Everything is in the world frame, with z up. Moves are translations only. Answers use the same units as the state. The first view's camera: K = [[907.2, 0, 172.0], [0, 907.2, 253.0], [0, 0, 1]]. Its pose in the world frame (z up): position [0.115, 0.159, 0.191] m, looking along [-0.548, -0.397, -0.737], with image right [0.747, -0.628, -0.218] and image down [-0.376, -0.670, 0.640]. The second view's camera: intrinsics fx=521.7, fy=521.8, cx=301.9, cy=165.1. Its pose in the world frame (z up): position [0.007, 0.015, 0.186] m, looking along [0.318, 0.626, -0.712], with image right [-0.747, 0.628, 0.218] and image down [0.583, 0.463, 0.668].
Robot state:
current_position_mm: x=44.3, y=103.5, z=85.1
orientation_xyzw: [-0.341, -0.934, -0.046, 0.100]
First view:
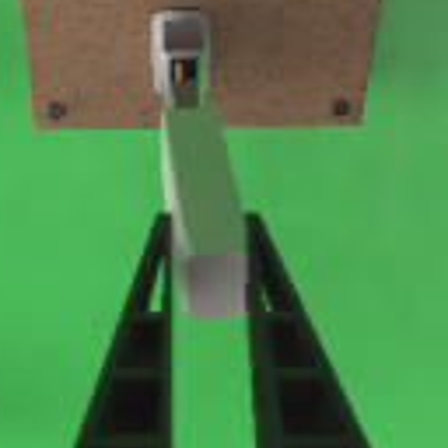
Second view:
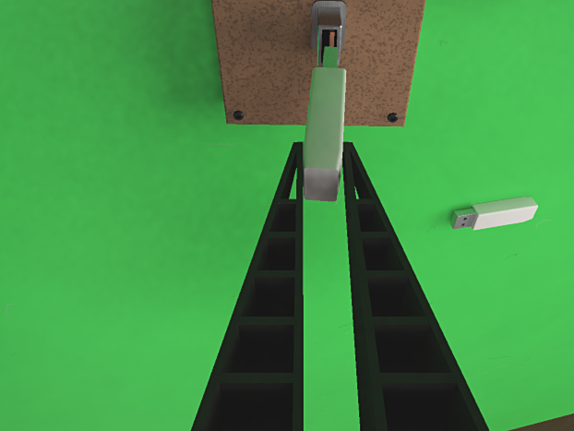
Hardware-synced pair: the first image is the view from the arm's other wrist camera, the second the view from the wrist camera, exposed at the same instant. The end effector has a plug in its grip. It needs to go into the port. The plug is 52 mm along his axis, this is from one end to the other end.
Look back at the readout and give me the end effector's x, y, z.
x=44.3, y=103.5, z=85.1

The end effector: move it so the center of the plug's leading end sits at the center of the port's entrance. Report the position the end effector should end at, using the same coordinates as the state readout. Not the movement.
x=42.7, y=104.1, z=76.6
